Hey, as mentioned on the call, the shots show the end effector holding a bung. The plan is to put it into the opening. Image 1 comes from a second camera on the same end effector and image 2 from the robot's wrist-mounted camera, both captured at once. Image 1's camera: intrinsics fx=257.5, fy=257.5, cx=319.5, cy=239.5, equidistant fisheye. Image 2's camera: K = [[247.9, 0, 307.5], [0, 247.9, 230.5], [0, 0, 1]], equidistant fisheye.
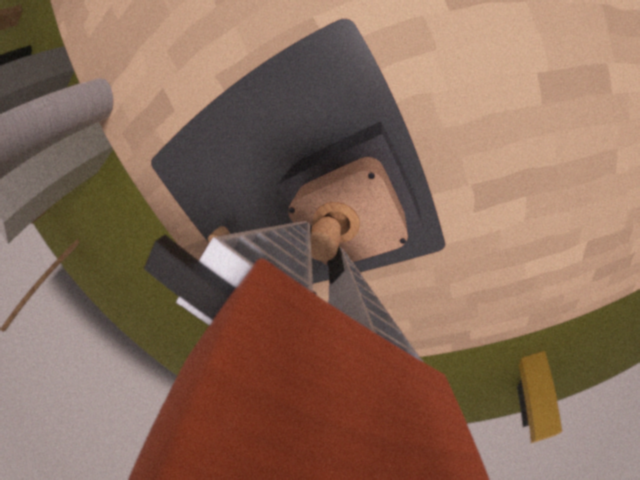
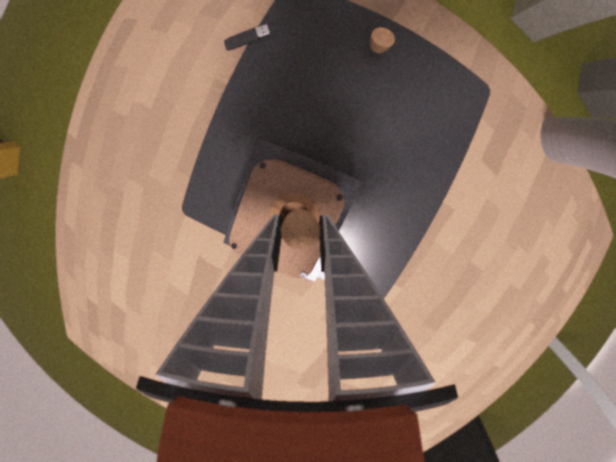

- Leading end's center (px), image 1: x=328, y=227
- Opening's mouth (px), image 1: x=336, y=223
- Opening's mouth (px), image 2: x=294, y=217
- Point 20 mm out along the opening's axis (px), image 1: x=331, y=240
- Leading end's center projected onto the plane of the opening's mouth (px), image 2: x=301, y=217
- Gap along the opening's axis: 10 mm
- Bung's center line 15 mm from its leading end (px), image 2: x=300, y=227
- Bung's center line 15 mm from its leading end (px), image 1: x=322, y=240
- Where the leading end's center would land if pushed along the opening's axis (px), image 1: x=331, y=219

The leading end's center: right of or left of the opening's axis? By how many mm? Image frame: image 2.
5 mm right

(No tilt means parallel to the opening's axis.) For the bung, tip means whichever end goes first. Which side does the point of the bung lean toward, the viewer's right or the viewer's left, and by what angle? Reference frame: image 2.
The viewer's left, 4°

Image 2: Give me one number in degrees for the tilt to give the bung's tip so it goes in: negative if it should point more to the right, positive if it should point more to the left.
-4°
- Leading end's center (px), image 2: x=300, y=221

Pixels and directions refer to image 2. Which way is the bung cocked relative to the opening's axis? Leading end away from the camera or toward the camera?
Away
